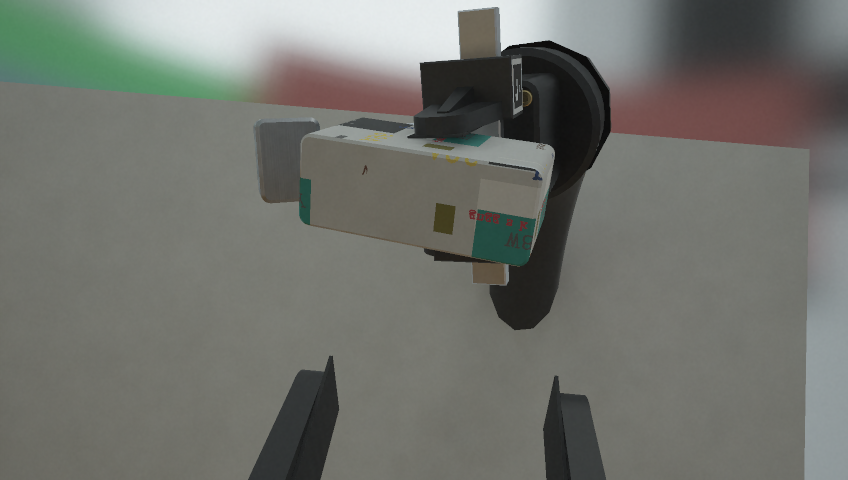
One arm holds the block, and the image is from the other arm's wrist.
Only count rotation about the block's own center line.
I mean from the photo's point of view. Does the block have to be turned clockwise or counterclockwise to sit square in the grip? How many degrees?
Counterclockwise, 10.3°
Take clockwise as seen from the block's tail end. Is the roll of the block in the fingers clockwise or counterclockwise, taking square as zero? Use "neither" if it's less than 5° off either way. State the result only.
Counterclockwise
